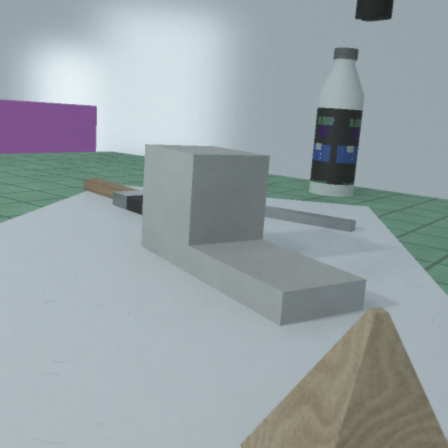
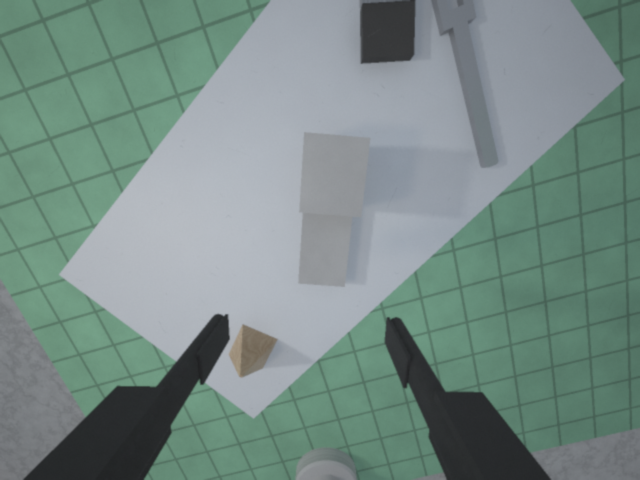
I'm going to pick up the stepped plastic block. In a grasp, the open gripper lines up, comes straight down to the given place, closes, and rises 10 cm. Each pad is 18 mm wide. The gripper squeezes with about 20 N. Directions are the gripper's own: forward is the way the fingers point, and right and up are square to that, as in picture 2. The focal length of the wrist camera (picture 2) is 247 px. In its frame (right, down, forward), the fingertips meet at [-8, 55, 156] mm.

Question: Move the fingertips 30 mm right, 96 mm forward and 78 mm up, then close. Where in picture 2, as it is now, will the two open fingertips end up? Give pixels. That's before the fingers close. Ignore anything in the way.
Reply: [293, 195] and [397, 197]

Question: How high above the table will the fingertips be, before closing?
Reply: 53 mm

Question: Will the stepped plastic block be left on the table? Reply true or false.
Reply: false

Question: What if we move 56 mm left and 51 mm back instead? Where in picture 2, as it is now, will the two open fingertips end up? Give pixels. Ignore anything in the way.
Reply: [53, 391] and [284, 395]

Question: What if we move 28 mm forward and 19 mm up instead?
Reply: [241, 281] and [377, 284]

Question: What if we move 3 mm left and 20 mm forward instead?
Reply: [235, 310] and [373, 313]

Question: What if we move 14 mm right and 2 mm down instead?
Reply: [251, 329] and [406, 332]
